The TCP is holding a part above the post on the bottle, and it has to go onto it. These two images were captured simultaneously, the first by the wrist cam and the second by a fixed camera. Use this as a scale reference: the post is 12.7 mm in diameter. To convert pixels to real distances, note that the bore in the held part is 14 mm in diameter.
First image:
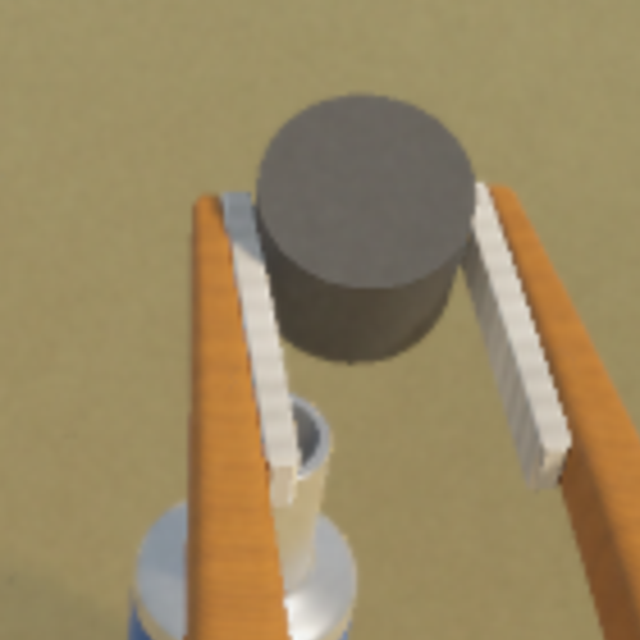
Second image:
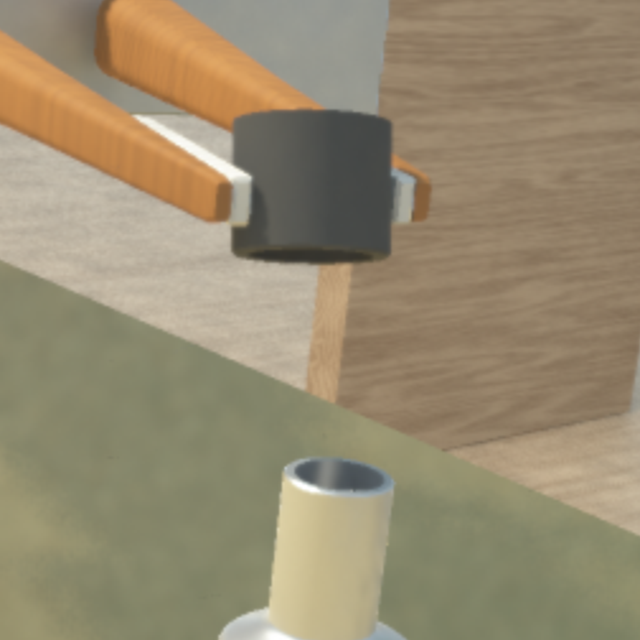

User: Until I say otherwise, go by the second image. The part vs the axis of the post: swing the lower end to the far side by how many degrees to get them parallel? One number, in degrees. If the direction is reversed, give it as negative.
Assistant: 20

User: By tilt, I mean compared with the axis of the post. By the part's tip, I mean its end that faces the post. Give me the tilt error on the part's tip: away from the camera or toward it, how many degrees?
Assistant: Toward the camera, 20°

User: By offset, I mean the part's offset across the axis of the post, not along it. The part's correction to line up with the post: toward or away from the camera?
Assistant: Toward

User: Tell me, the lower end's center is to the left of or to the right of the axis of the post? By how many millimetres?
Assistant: left, 6.0 mm

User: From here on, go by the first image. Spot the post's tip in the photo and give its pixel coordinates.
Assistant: [266, 434]

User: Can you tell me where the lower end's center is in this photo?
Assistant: [350, 272]

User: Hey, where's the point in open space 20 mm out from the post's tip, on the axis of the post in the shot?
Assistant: [286, 282]

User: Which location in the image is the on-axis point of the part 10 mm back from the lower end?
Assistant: [362, 216]

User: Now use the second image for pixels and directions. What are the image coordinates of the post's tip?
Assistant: [339, 475]

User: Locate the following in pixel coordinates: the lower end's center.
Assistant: [310, 256]

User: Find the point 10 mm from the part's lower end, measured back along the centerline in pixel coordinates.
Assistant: [312, 165]

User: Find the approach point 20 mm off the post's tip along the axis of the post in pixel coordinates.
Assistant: [359, 305]

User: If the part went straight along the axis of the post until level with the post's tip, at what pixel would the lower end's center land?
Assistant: [287, 465]

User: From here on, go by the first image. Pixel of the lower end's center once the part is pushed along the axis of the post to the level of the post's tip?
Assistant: [319, 462]

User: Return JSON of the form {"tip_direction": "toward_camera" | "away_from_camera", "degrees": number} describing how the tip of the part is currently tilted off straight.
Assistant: {"tip_direction": "away_from_camera", "degrees": 21}

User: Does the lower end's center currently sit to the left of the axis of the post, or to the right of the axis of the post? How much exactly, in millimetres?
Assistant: right, 5.5 mm

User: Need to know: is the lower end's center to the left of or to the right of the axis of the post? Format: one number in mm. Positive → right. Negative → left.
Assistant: 5.5
